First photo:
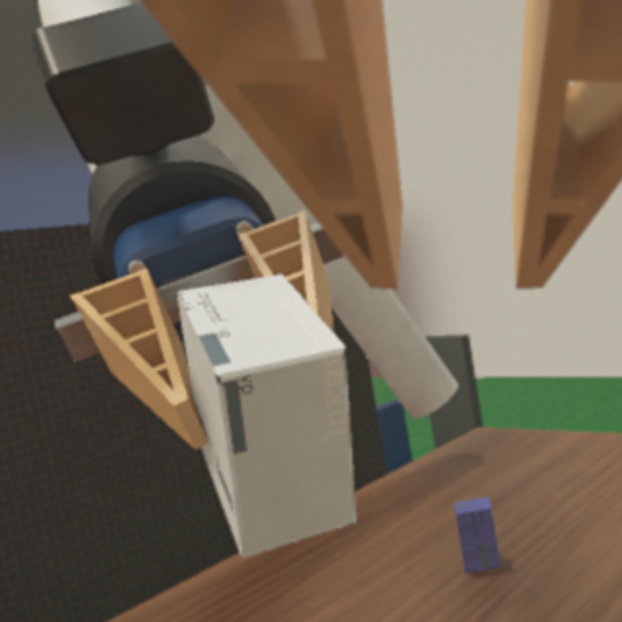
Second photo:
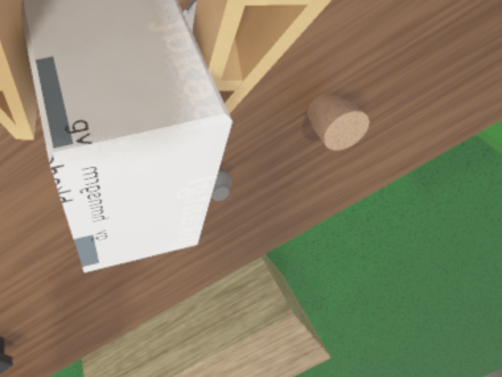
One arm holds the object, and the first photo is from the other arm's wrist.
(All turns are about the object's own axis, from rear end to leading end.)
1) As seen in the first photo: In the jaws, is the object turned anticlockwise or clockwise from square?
Clockwise

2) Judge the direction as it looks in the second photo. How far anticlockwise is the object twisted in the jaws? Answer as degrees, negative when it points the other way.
14

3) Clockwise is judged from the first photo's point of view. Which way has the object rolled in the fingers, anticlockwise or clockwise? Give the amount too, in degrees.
14° clockwise

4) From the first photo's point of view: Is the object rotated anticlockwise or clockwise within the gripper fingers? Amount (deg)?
14° clockwise
